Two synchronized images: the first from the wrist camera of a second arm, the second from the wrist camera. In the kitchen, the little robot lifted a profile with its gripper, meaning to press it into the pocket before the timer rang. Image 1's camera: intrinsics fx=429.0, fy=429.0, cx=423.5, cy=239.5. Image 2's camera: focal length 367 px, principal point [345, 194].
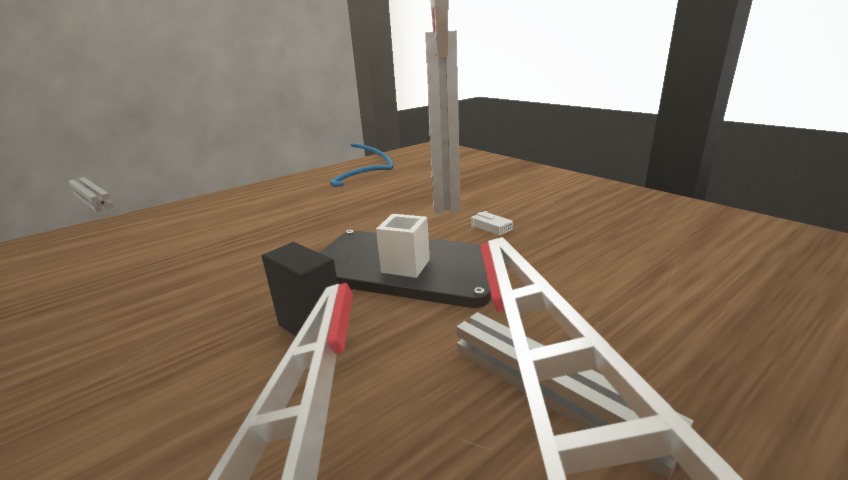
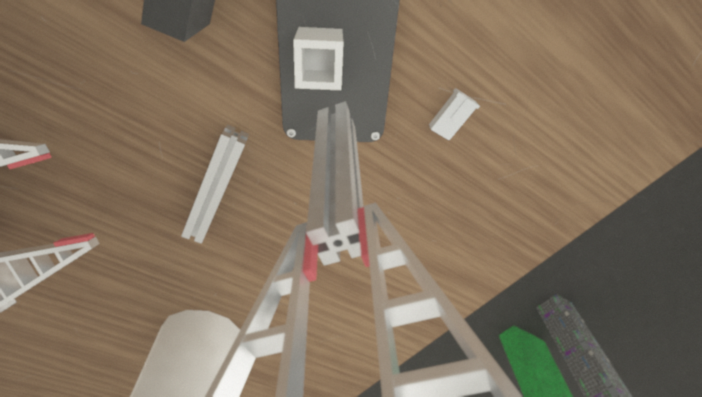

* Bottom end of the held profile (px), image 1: [446, 208]
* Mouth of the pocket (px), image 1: [402, 222]
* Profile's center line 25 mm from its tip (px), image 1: [445, 167]
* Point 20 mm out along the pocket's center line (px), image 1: [399, 190]
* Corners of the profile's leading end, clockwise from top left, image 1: [433, 204], [457, 203], [460, 212], [434, 214]
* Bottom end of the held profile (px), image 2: [336, 119]
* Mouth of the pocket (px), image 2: [318, 65]
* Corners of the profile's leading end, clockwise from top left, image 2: [318, 110], [345, 101], [355, 127], [328, 135]
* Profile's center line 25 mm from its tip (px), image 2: [337, 141]
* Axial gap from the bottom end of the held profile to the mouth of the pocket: 7 mm
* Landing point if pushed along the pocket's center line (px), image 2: [336, 113]
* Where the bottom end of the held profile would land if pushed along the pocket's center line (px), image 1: [446, 219]

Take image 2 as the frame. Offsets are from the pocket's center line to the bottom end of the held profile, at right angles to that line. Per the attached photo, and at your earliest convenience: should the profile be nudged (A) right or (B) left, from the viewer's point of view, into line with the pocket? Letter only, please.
B

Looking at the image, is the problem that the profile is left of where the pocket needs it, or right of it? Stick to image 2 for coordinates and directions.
It's right of it.

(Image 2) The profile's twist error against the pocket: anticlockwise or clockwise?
The twist error is anticlockwise.

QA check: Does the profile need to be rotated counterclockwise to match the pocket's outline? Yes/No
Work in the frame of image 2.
No

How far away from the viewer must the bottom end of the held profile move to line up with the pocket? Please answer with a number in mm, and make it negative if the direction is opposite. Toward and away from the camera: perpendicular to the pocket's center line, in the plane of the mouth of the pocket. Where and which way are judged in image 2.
-24
